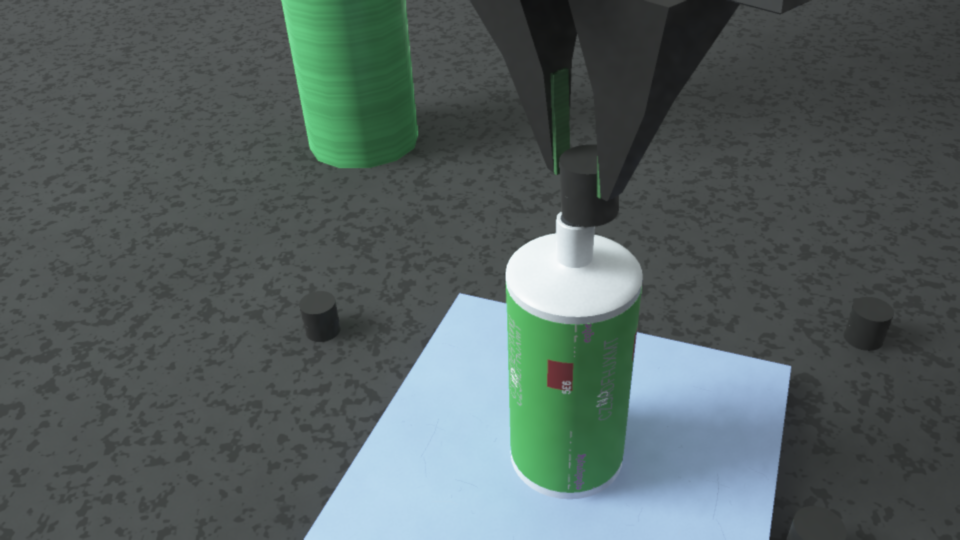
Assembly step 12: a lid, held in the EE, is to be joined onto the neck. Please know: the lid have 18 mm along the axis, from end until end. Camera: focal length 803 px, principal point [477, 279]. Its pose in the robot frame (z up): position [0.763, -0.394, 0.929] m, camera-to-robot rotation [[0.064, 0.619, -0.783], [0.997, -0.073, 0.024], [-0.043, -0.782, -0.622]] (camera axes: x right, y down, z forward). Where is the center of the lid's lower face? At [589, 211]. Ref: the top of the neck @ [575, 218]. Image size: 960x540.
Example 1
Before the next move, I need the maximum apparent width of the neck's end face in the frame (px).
38
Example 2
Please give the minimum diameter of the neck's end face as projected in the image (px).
21
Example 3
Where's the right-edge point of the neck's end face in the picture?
[595, 218]
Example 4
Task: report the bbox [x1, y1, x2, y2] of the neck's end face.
[556, 207, 595, 229]
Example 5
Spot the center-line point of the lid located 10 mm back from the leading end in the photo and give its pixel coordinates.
[589, 182]
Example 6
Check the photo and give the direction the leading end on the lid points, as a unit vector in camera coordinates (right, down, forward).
[0.09, 0.79, 0.61]
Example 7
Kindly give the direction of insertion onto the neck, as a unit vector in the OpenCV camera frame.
[0.04, 0.78, 0.62]
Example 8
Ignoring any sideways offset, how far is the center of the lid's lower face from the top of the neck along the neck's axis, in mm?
3 mm
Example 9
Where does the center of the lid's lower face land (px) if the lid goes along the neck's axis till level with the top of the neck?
[589, 219]
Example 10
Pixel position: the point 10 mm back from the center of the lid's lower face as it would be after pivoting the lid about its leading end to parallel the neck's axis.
[591, 183]
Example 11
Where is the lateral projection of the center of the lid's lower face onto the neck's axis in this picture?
[576, 210]
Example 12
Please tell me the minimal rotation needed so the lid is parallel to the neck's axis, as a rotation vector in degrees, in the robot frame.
[-3, 1, 0]
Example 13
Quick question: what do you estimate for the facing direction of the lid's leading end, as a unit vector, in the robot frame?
[0.02, 0.05, -1.00]
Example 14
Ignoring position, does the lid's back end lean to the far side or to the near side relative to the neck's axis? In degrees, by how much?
0 degrees
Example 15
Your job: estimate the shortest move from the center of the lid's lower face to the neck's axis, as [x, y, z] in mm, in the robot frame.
[-1.3, -3.9, 0.0]
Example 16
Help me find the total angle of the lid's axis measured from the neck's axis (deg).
3
